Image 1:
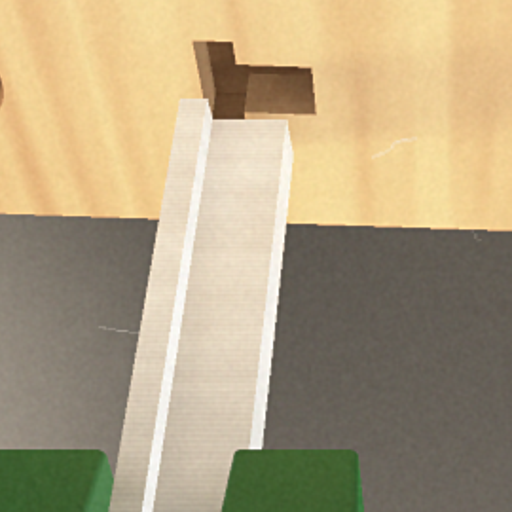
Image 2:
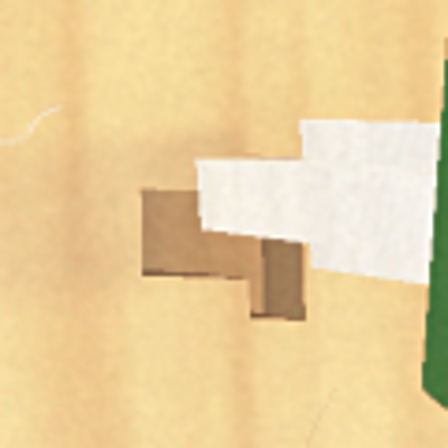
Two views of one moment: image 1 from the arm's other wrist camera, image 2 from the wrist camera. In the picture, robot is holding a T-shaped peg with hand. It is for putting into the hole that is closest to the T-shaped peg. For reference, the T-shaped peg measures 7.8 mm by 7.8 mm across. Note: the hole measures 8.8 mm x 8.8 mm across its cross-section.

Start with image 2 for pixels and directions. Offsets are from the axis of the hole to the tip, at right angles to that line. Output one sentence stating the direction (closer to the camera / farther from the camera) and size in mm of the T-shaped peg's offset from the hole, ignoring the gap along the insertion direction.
The T-shaped peg is 1 mm farther from the camera.
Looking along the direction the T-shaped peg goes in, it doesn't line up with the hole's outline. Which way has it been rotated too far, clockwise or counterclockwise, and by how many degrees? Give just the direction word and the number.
counterclockwise 3
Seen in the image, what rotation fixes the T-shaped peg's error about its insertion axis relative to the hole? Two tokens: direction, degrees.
clockwise 3
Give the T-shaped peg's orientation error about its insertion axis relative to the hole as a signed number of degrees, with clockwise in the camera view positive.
-3°
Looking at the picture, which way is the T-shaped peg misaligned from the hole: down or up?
Up
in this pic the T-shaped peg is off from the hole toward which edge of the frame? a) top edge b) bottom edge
a
